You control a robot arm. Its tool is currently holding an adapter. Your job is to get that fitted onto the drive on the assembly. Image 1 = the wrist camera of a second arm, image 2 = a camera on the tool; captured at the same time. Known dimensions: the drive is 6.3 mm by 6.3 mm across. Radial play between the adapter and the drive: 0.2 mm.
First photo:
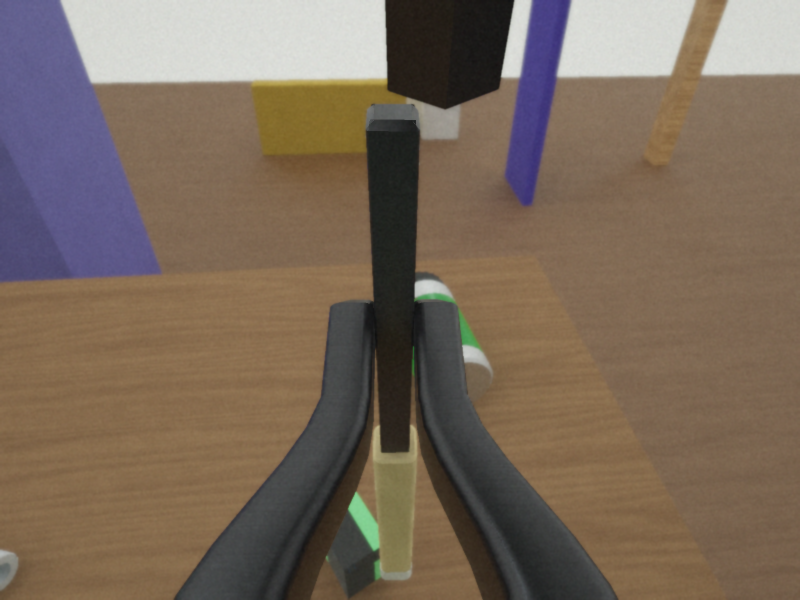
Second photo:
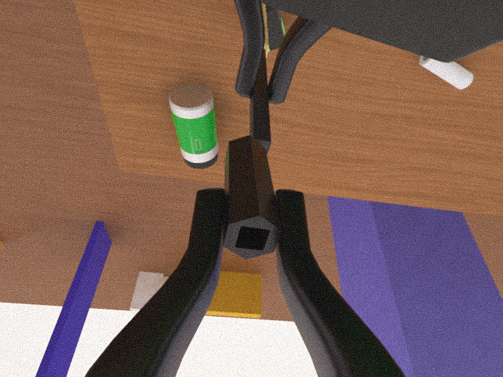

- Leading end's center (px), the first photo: [441, 73]
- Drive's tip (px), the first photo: [392, 111]
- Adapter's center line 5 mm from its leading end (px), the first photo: [444, 27]
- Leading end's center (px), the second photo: [244, 153]
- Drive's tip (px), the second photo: [260, 149]
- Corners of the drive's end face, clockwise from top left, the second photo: [254, 141], [269, 144], [265, 156], [250, 153]
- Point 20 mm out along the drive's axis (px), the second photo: [261, 192]
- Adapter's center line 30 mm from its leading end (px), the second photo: [250, 213]
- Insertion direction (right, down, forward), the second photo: [-0.01, -0.74, 0.67]
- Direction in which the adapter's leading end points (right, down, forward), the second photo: [-0.07, -0.59, 0.80]
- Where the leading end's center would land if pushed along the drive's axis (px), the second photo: [245, 144]
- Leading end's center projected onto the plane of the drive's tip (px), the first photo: [438, 113]
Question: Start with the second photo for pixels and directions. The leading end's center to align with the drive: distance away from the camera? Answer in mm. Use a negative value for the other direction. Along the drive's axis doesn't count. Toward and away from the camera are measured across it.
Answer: +1.9
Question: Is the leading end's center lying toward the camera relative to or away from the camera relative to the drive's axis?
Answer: Toward
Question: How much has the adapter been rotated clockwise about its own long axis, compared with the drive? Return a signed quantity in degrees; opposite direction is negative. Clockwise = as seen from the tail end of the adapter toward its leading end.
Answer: 0
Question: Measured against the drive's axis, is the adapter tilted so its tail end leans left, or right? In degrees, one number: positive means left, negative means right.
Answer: -4
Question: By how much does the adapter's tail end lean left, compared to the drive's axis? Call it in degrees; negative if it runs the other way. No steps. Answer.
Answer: -4
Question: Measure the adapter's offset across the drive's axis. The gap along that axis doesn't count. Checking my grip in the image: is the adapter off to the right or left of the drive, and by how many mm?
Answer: Left, 5.1 mm
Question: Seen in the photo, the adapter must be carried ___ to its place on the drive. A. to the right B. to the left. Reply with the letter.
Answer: A
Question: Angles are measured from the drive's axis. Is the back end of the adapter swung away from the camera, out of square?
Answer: No
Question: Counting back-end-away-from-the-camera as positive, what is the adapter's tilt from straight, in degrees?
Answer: -12 degrees
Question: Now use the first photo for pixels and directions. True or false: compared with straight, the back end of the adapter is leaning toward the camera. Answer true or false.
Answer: true
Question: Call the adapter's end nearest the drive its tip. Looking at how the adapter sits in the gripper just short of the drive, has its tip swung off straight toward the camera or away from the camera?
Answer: Its tip has swung 12° away from the camera.
